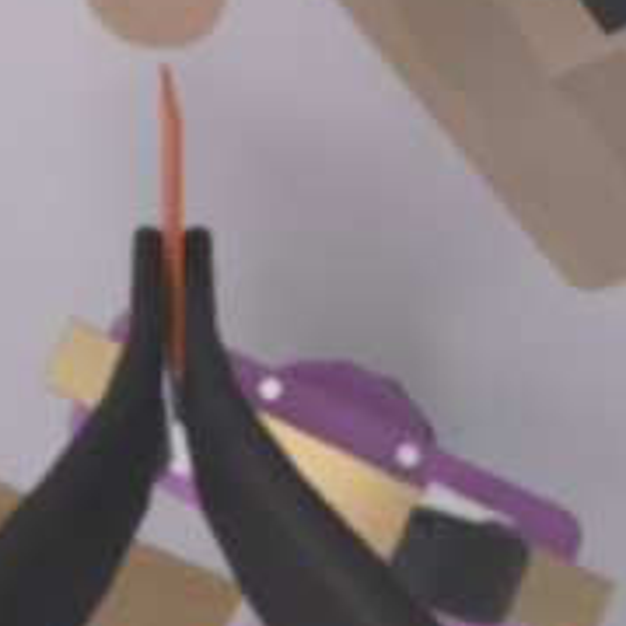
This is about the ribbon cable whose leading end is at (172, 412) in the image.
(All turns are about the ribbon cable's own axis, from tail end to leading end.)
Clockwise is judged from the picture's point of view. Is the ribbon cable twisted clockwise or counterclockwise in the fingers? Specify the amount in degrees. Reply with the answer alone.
Counterclockwise, 5.4°
